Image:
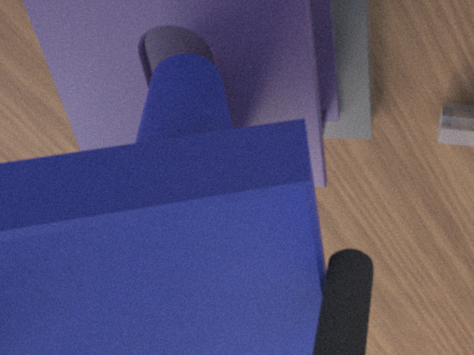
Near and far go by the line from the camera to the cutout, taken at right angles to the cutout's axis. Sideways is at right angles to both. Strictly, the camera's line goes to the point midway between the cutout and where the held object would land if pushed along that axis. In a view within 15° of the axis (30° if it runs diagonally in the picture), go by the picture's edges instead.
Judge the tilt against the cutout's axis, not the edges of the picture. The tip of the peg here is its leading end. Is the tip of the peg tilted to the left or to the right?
The tip is tilted to the left.

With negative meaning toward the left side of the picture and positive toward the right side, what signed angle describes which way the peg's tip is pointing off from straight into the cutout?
-10°

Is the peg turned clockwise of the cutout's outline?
No.

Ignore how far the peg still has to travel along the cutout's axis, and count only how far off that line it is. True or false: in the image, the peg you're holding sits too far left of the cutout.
False

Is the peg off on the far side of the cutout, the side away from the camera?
Yes

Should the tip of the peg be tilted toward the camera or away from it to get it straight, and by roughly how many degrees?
Toward the camera, 10°
